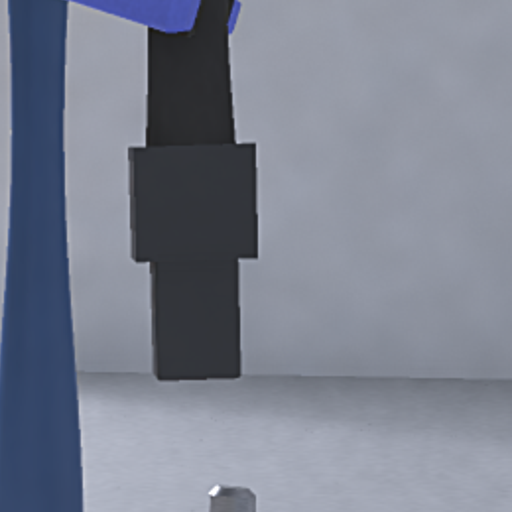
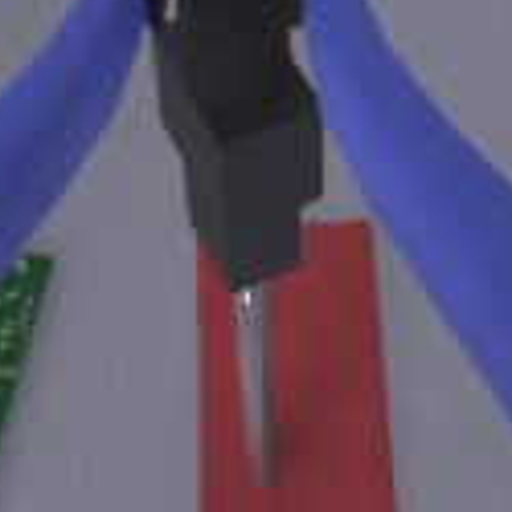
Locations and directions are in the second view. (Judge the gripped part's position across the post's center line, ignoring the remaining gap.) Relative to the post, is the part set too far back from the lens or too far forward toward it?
Too far forward toward the lens, 5.1 mm.

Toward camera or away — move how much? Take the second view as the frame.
5.1 mm away from the camera.

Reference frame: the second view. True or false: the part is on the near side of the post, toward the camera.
True

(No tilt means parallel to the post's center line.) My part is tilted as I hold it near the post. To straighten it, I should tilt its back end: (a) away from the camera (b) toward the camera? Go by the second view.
a

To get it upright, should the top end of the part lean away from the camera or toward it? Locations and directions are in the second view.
away

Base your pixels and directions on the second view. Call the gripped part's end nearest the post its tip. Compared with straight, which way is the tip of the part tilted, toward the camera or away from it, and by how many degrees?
Away from the camera, 2°

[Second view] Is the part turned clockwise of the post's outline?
No.
